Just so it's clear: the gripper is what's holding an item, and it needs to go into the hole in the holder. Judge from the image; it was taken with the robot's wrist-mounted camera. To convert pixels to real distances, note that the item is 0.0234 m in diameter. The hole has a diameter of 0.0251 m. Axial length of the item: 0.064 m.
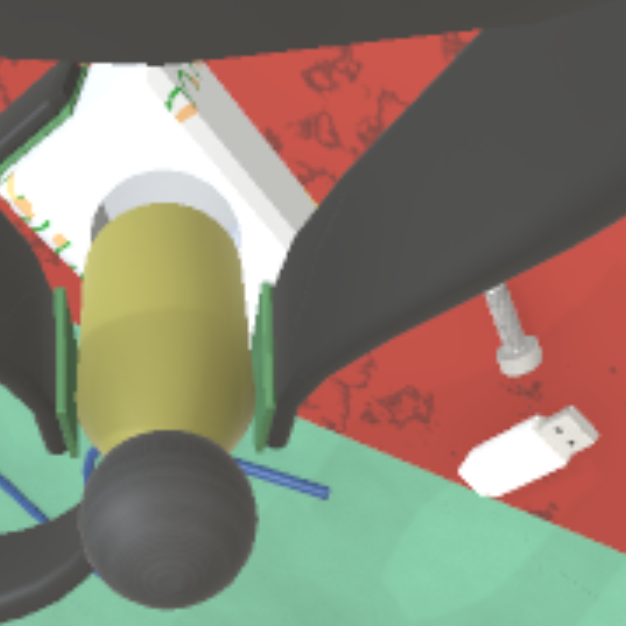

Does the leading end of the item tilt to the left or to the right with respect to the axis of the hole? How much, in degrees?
left, 4°
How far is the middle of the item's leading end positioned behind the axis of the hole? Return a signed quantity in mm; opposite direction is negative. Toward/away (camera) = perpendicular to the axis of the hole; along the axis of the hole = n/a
-8.2
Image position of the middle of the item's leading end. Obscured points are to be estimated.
[162, 276]
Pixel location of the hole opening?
[165, 242]
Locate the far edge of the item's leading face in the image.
[155, 341]
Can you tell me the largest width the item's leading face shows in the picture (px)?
151 px
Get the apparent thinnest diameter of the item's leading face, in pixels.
136 px
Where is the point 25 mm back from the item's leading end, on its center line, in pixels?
[165, 377]
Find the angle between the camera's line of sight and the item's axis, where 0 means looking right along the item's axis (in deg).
31°
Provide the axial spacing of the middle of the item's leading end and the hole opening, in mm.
23.9 mm
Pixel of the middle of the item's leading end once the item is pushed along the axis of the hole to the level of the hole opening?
[171, 196]
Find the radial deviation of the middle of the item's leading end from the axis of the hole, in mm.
8.2 mm
